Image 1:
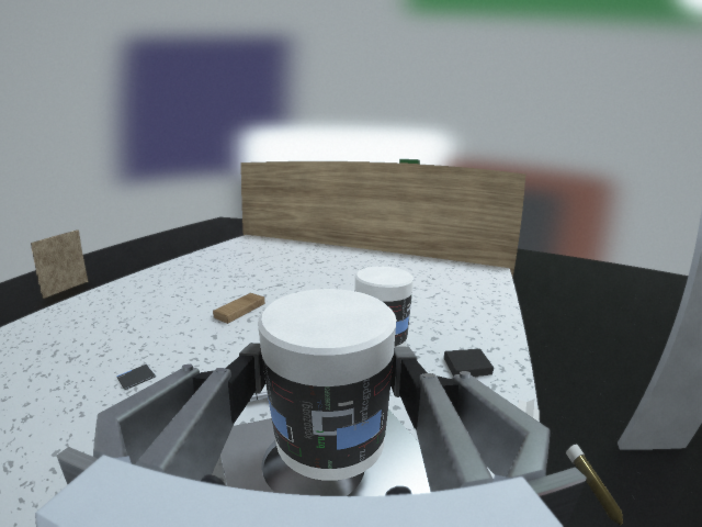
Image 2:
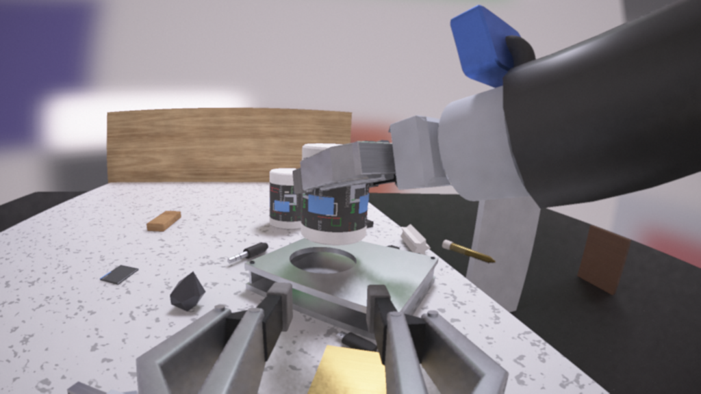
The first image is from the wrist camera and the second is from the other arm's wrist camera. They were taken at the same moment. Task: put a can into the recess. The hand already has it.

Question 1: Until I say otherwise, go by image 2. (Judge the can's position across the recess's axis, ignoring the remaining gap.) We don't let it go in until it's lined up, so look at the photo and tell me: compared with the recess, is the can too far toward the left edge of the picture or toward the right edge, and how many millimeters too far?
Toward the right edge, 9.2 mm

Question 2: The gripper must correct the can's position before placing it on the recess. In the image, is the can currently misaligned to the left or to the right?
To the right

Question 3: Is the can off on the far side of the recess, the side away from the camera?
Yes

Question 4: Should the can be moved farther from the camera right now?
No

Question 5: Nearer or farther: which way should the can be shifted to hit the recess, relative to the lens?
Nearer
